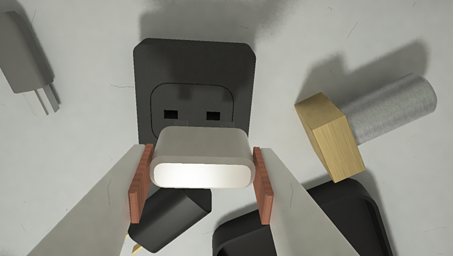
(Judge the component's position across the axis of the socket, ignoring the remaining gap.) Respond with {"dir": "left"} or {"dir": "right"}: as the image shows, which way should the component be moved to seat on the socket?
{"dir": "left"}

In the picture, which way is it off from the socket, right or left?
right

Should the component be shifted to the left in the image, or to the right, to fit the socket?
It should be shifted to the left.

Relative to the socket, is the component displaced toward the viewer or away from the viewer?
Toward the viewer
